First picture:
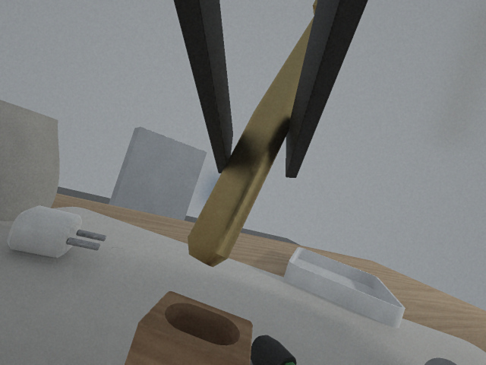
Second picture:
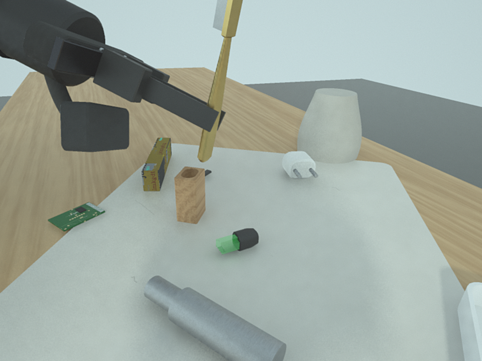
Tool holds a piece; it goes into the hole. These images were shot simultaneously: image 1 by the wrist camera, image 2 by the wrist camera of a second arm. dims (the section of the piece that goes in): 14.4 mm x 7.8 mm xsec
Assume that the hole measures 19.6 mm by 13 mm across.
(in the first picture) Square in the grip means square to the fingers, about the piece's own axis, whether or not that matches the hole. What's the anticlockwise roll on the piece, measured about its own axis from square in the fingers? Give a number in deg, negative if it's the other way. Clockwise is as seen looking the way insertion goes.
-20
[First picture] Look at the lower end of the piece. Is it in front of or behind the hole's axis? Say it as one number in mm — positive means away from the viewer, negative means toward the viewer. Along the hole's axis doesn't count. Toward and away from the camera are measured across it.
11.2
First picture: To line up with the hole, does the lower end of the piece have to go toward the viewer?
Yes
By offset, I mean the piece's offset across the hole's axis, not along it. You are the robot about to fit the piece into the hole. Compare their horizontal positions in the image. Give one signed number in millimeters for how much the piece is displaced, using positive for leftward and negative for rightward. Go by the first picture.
+5.7 mm
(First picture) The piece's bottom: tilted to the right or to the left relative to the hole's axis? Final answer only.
Left
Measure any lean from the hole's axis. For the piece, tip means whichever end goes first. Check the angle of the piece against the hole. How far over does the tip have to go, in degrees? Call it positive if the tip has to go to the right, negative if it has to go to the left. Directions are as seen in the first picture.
+8°
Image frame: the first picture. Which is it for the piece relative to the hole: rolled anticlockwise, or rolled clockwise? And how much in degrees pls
23° clockwise
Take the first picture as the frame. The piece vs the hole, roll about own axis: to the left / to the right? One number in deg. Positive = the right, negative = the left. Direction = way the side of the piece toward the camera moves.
-23
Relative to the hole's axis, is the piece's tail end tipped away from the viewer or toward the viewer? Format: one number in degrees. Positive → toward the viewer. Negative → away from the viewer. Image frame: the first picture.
-12
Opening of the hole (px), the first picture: [202, 322]
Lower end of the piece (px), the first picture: [200, 260]
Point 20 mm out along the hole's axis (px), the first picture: [228, 245]
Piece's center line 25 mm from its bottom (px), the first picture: [238, 186]
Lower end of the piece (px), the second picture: [203, 160]
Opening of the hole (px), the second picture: [189, 173]
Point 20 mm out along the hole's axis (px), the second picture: [189, 151]
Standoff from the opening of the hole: 10.7 mm
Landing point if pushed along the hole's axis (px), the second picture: [203, 171]
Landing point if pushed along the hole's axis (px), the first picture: [189, 295]
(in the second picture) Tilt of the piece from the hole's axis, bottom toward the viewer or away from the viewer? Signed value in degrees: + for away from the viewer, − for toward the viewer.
11
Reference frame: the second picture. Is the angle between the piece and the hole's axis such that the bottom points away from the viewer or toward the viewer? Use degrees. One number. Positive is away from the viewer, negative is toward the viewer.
11
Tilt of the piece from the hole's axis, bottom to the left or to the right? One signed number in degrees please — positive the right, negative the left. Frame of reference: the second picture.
-10
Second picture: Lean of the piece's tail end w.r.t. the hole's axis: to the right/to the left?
Right
